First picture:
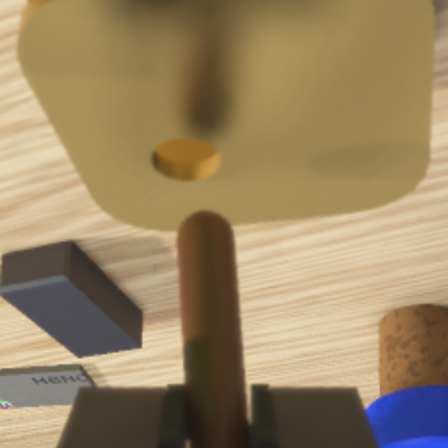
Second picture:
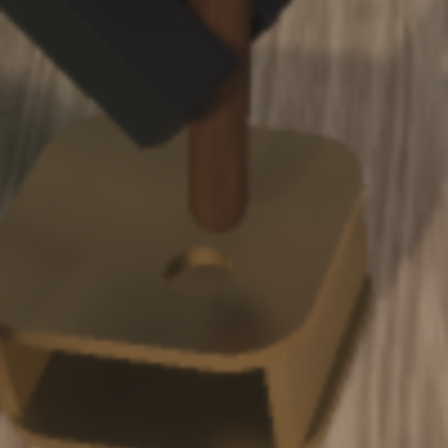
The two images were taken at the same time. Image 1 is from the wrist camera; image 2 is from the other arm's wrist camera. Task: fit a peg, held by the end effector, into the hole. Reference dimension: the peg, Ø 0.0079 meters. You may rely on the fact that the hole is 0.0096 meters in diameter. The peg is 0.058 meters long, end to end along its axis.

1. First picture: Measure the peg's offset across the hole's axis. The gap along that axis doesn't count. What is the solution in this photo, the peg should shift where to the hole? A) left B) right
A
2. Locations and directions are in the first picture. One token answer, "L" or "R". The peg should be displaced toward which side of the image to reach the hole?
L
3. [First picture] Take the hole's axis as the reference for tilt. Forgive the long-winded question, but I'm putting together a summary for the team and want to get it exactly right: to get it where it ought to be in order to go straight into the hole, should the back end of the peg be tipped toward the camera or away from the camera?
Toward
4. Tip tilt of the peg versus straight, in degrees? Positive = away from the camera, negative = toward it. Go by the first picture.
-6°
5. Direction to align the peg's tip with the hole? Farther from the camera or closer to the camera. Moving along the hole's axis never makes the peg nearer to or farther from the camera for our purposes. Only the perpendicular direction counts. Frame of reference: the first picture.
Closer
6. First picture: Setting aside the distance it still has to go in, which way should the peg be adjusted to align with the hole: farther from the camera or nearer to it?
Nearer
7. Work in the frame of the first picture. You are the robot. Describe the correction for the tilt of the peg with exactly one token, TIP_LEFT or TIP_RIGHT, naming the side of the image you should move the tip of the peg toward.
TIP_RIGHT
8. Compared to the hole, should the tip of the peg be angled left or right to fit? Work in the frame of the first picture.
Right.
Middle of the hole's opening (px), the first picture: (186, 160)
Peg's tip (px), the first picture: (203, 214)
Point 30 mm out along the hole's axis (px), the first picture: (182, 362)
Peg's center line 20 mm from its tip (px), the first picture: (213, 354)
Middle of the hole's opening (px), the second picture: (198, 271)
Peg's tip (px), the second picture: (217, 226)
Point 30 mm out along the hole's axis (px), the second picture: (168, 92)
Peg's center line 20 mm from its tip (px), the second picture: (218, 104)
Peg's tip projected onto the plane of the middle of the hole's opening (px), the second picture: (223, 265)
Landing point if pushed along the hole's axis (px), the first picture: (204, 171)
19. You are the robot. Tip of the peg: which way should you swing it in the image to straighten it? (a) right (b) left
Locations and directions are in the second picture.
a
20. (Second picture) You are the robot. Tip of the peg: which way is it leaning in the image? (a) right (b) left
b
